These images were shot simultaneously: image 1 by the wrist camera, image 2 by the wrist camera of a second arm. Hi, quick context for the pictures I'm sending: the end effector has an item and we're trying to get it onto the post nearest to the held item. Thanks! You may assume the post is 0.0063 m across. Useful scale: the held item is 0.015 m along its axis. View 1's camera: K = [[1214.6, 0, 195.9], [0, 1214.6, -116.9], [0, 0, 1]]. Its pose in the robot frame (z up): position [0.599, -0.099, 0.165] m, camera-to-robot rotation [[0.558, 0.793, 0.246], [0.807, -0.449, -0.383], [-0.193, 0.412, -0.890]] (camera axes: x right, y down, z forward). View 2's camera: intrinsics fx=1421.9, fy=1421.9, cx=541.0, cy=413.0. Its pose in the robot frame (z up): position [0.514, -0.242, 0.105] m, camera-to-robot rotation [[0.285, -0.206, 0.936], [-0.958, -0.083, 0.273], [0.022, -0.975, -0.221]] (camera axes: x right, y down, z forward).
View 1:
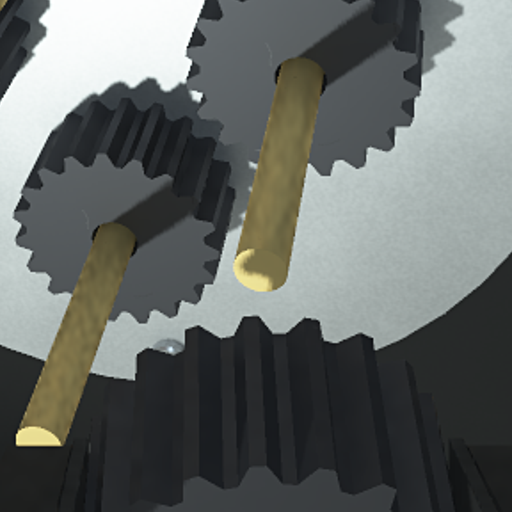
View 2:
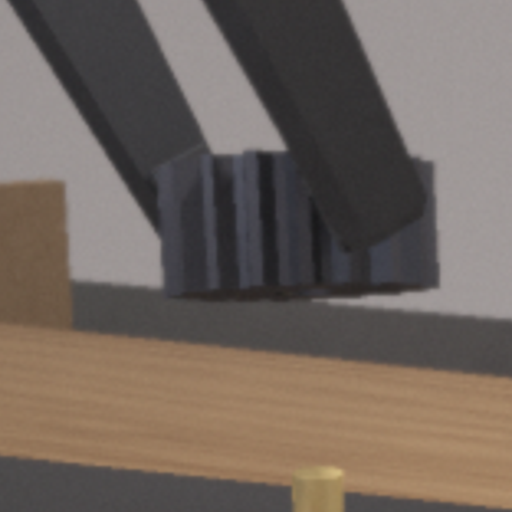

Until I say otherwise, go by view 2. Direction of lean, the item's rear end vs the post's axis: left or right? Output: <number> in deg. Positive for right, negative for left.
-2
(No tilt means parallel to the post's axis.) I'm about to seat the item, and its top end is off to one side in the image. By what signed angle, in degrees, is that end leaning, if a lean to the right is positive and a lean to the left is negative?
-2°
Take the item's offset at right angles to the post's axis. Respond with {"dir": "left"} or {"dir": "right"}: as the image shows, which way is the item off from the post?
{"dir": "left"}
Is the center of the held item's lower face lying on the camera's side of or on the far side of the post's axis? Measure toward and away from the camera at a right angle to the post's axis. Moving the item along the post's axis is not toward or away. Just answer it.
Far side
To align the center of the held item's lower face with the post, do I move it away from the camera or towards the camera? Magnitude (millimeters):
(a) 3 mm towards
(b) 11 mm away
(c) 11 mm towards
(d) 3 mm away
a
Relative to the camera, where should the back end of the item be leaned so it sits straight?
Toward the camera
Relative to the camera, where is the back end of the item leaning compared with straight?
Away from the camera
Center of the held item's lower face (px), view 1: [264, 438]
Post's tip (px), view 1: [260, 270]
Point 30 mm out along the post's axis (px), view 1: [213, 494]
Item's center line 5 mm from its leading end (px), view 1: [267, 484]
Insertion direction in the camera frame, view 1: [0.19, -0.41, 0.89]
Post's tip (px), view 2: [317, 473]
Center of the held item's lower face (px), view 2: [303, 292]
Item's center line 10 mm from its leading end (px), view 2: [299, 212]
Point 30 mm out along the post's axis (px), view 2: [314, 234]
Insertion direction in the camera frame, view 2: [-0.02, 0.98, 0.22]
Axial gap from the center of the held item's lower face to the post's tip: 22 mm
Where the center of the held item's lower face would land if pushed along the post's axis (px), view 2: [306, 466]
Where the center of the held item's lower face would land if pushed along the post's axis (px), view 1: [292, 278]
